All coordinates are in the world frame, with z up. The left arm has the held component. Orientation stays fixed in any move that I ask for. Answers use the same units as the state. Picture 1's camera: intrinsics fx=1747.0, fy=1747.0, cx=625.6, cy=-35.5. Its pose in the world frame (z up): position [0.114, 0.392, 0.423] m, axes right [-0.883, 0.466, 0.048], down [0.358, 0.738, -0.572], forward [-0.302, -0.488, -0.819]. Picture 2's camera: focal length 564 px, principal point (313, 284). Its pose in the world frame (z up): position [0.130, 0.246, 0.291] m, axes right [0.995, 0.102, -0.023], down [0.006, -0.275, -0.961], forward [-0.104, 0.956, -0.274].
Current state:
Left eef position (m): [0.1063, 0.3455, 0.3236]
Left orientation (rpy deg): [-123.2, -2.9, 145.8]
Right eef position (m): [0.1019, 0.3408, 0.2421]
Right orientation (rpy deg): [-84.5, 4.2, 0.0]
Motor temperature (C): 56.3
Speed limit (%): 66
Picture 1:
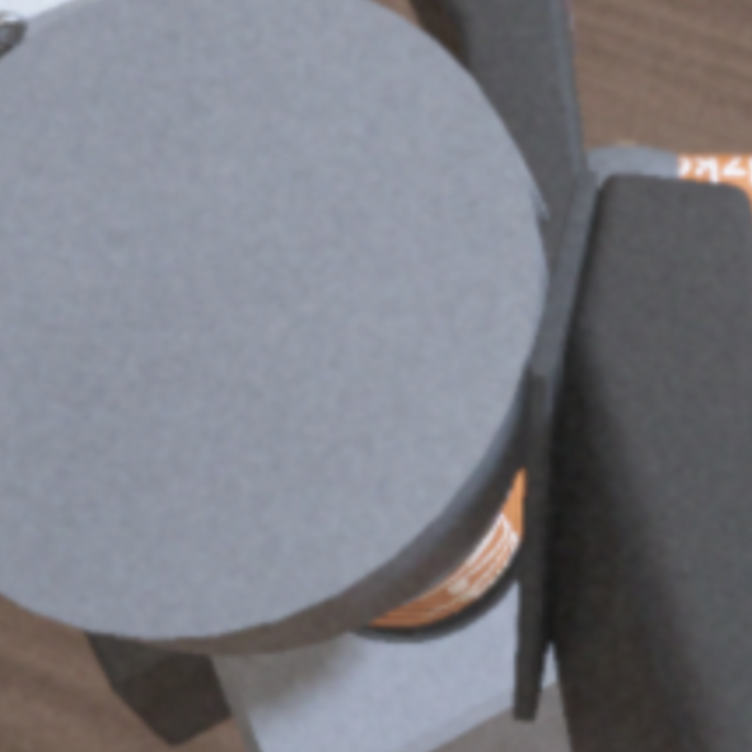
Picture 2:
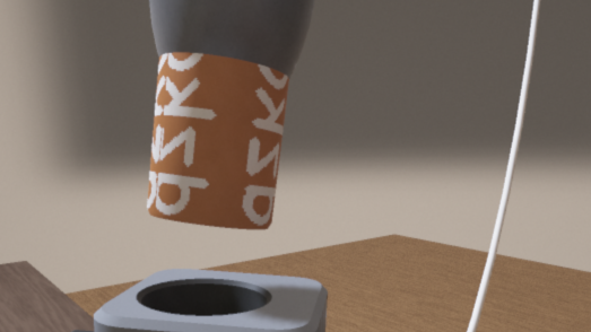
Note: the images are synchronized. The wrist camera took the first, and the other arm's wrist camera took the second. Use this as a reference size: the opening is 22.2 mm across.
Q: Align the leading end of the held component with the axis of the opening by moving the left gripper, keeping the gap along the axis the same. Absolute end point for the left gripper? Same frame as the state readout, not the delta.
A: [0.1062, 0.3433, 0.3237]

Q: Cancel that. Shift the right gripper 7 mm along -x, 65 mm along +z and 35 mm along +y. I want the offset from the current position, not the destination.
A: [-0.0070, 0.0350, 0.0650]
